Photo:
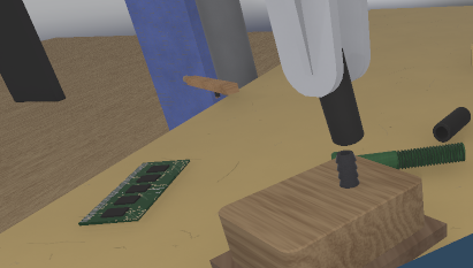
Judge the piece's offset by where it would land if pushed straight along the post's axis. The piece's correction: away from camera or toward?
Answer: Toward the camera.
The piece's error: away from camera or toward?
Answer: Away from the camera.
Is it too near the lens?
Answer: No
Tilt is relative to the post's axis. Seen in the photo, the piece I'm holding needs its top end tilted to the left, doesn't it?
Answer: No
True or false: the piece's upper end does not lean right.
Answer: true
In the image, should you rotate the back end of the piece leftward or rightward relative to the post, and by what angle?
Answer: Rightward, 6°
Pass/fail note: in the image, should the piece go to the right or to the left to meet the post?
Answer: To the left
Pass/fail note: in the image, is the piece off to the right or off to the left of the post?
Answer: Off to the right
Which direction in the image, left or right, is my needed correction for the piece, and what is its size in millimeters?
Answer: Left, 2 mm
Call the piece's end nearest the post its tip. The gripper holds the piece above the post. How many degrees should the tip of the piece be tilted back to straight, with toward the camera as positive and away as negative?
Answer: +12°
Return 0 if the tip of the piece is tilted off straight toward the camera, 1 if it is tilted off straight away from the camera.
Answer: 1
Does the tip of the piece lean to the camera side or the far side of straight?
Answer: It leans to the far side, by 12°.
